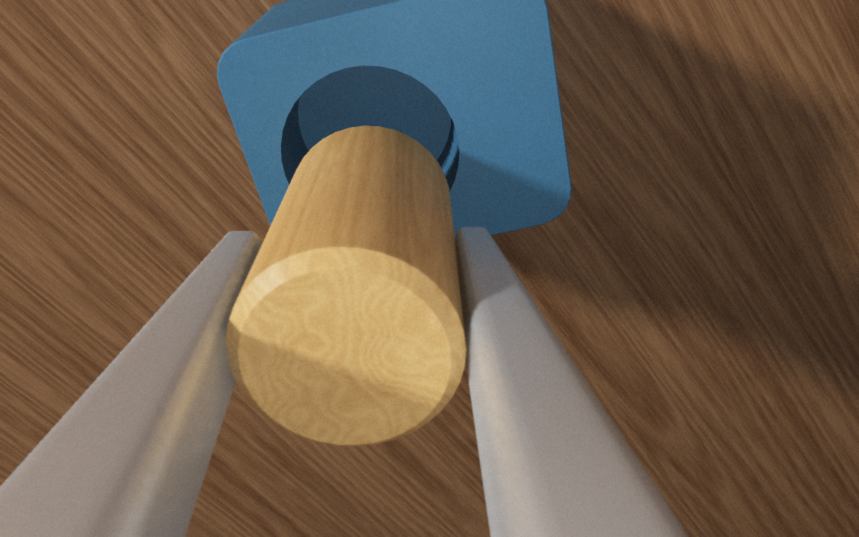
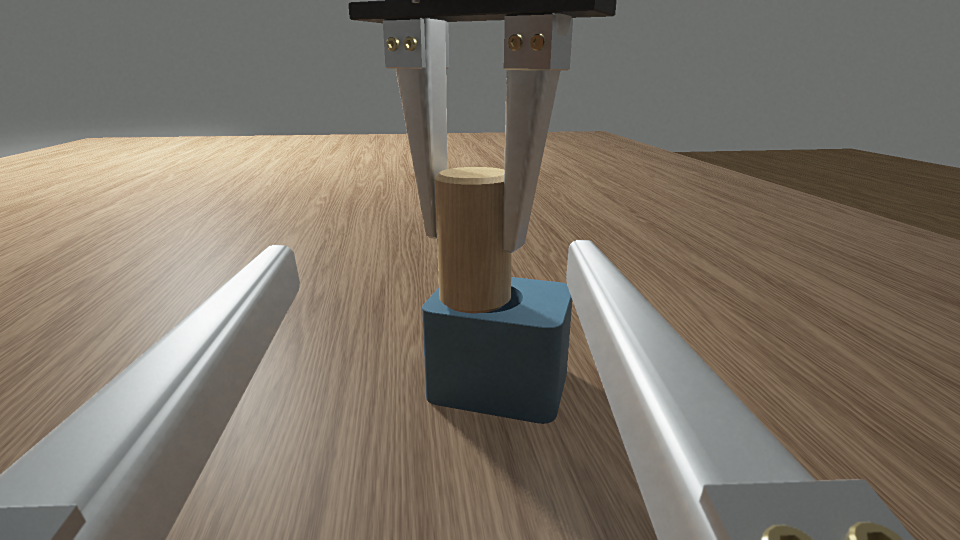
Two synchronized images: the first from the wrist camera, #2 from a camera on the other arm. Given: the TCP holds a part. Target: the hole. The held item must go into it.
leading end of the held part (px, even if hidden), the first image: (371, 200)
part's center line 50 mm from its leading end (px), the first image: (349, 338)
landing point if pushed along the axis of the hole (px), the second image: (475, 303)
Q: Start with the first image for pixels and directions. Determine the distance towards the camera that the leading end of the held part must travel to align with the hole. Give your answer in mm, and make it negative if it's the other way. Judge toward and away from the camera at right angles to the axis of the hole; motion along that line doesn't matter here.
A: 8.6
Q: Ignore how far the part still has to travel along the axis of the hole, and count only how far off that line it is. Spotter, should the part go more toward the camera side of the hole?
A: Yes
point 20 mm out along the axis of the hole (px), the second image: (485, 254)
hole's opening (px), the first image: (370, 156)
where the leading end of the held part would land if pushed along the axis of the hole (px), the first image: (371, 197)
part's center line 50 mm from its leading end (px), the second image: (473, 186)
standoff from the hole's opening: 1.4 mm
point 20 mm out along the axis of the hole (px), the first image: (365, 195)
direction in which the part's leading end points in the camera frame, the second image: [0.01, 0.94, 0.35]
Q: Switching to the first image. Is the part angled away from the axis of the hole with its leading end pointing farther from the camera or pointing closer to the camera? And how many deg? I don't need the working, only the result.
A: farther, 1 deg
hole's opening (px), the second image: (484, 296)
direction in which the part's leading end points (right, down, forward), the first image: [-0.01, -0.47, 0.88]
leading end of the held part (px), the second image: (475, 300)
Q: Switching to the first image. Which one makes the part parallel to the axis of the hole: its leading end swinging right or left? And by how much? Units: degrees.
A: left, 1 deg
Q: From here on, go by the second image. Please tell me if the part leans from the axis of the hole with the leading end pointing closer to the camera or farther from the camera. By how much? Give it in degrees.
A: closer, 1 deg
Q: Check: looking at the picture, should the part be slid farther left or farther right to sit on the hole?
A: Farther right
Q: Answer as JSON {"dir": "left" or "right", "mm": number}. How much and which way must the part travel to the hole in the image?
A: {"dir": "right", "mm": 4.2}
